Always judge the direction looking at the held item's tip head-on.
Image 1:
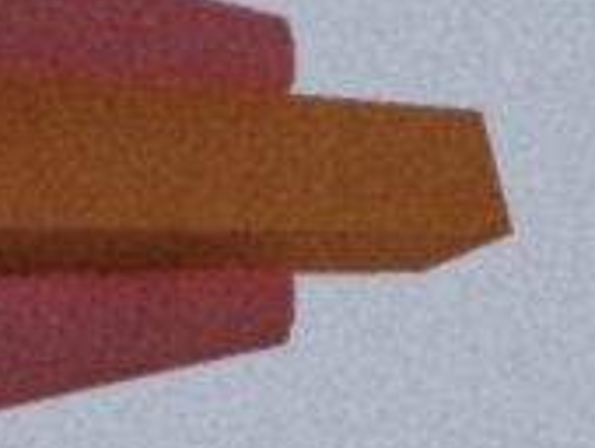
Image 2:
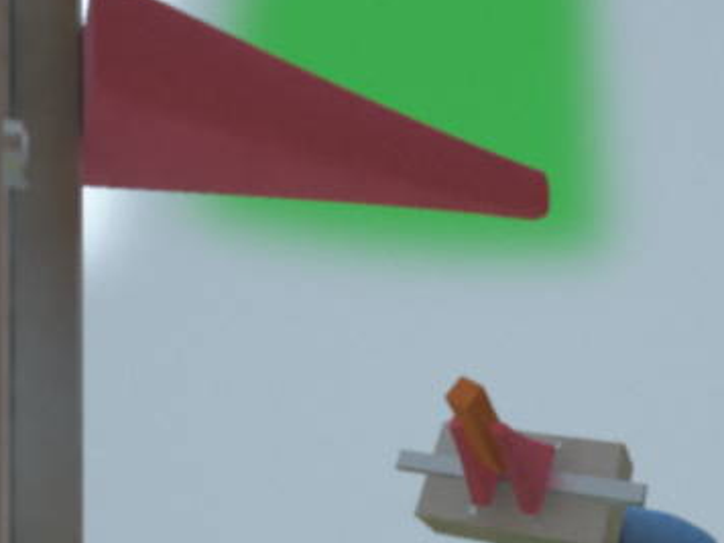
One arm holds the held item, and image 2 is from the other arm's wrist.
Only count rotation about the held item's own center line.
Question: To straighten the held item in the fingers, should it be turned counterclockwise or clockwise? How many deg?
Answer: 19.6° counterclockwise
